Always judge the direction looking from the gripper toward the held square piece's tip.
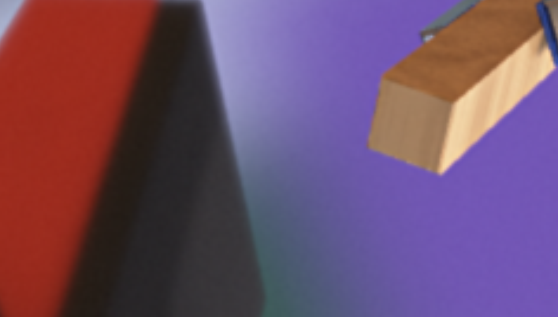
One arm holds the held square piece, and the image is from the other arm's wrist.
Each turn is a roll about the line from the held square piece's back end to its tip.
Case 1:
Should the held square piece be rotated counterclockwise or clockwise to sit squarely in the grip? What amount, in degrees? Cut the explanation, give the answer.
32° clockwise

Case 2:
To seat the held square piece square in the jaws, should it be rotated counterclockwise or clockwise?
clockwise
